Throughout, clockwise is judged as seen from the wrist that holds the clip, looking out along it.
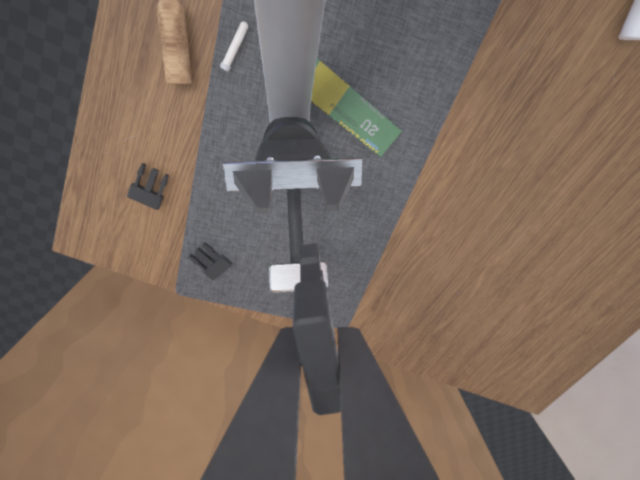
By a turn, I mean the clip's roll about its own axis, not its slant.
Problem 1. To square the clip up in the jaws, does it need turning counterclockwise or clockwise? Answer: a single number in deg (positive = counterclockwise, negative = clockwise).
-8

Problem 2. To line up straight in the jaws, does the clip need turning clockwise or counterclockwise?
clockwise
